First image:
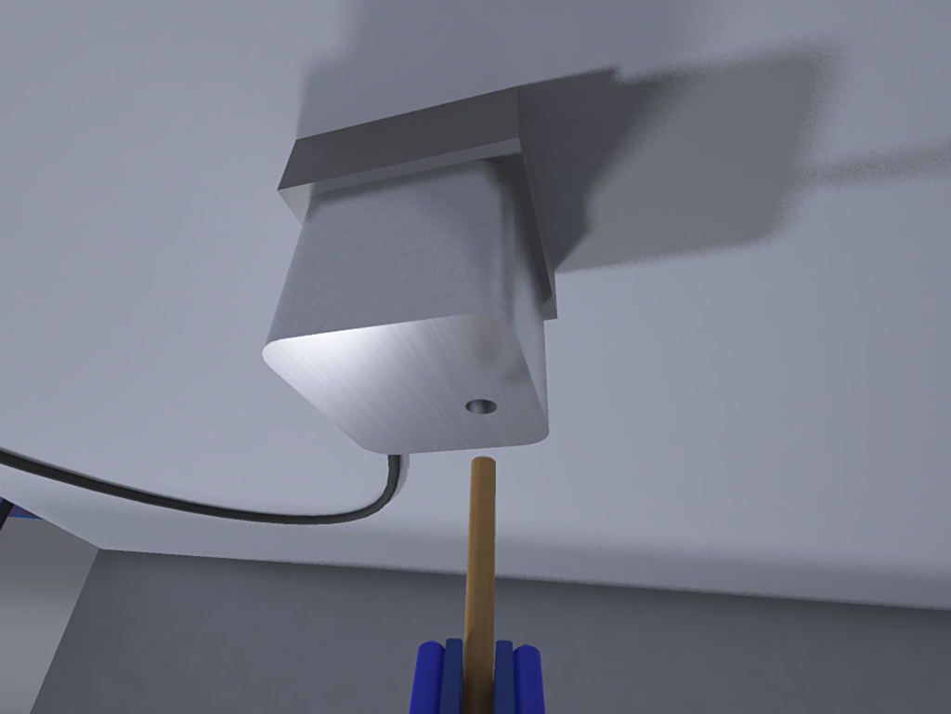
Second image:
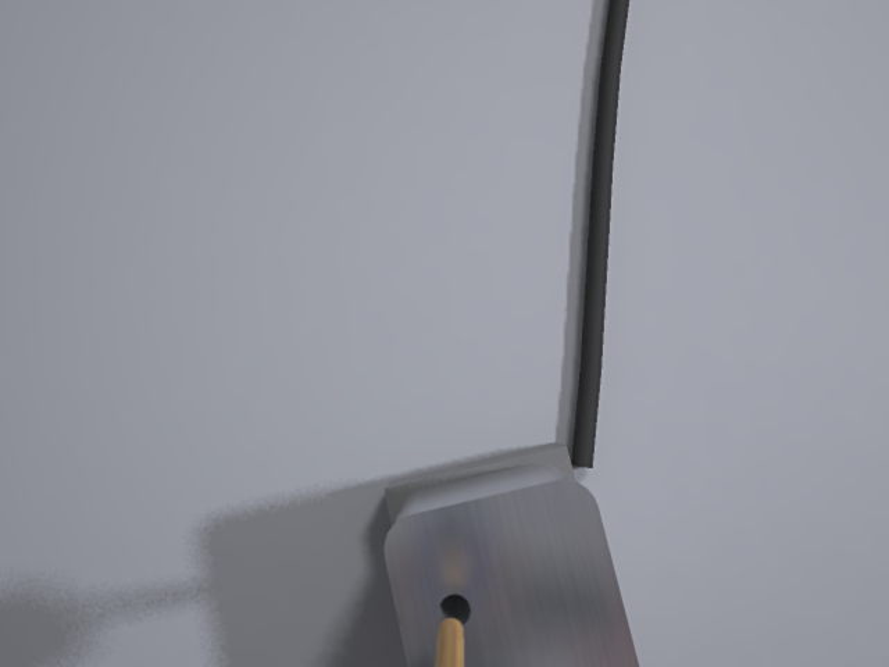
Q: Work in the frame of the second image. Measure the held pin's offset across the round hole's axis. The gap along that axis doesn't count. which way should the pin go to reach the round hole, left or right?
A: right
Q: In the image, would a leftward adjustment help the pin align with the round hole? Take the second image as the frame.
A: No
